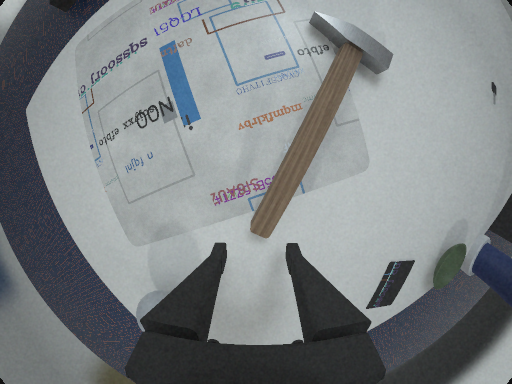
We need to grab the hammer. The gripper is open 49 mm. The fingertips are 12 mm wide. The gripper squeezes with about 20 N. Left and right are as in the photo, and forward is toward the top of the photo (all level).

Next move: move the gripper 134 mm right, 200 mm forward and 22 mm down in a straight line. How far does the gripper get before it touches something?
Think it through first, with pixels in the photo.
Path of the gripper's tip: (256, 250) to (388, 44)
Height above the table: 32 mm to 10 mm
After 175 mm, a finger hits the hammer at (340, 71).
Answer: About 175 mm
